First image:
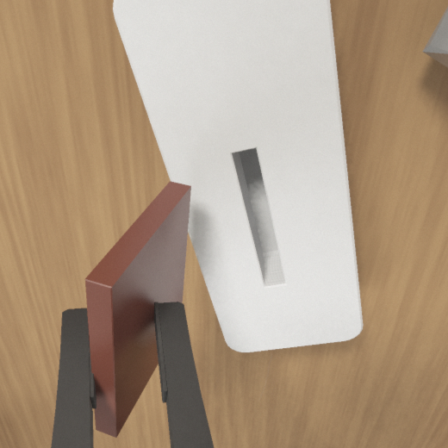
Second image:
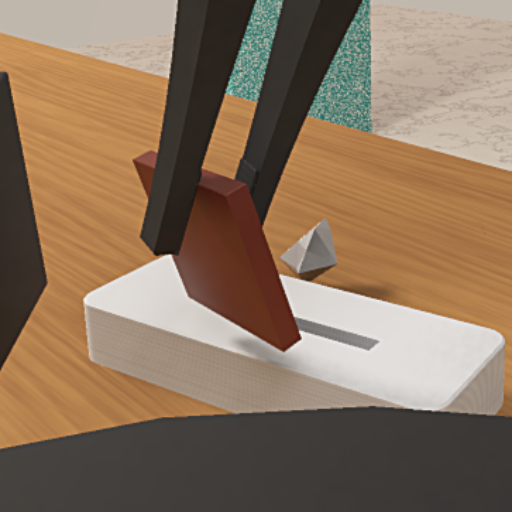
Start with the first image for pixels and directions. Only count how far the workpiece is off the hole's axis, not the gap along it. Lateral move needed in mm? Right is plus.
22.7 mm
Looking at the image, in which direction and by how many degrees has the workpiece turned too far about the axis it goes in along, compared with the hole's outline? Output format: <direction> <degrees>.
clockwise 19
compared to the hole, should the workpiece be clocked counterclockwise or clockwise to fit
counterclockwise
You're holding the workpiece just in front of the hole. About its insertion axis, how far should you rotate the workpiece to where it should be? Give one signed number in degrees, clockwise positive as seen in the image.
-19°
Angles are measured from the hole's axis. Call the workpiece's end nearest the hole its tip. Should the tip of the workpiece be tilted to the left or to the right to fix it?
The tip should be tilted to the left.
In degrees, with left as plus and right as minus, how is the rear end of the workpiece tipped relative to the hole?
+16°
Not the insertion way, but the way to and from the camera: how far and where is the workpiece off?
4.0 mm too far from the camera
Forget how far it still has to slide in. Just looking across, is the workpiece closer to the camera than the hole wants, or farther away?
farther away
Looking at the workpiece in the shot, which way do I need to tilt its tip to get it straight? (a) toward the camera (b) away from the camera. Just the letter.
a
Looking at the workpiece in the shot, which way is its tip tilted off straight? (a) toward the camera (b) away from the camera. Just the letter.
b
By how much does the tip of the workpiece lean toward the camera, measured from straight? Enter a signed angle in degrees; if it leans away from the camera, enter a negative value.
-4°
